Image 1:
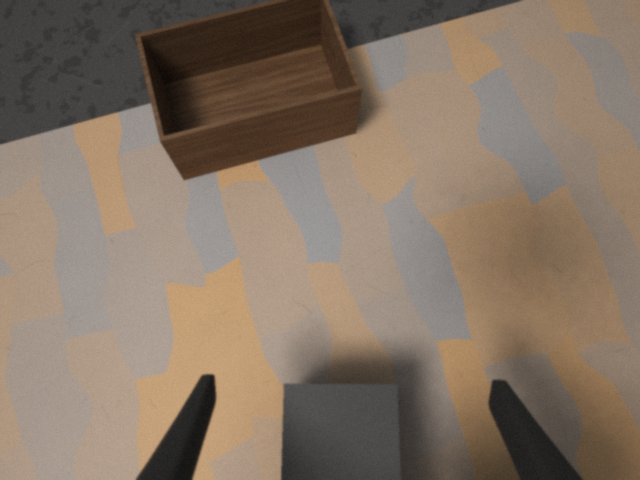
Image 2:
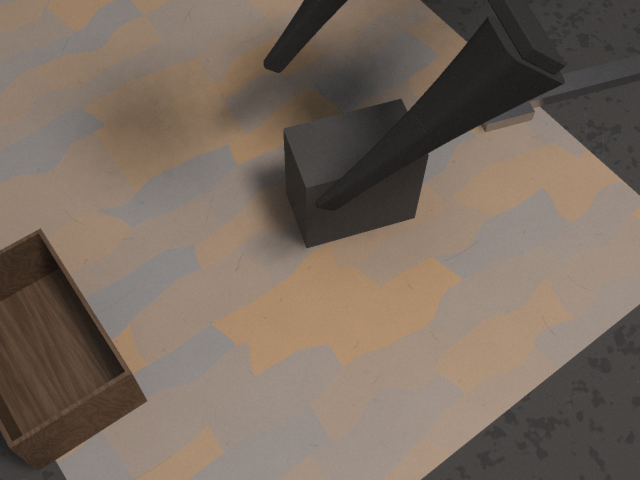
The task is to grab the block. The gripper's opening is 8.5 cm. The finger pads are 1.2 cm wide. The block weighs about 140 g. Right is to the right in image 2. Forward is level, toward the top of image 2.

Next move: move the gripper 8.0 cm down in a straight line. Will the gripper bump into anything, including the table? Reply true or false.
true
